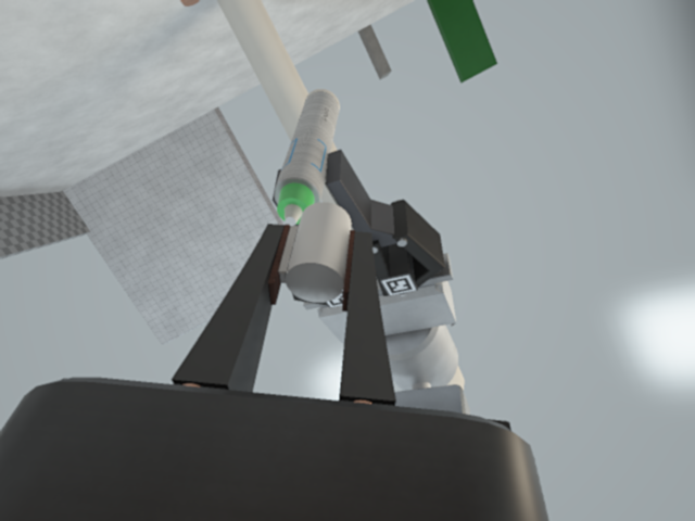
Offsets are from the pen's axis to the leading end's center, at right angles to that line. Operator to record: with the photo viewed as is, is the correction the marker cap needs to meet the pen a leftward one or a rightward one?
Leftward
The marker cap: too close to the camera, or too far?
Too close
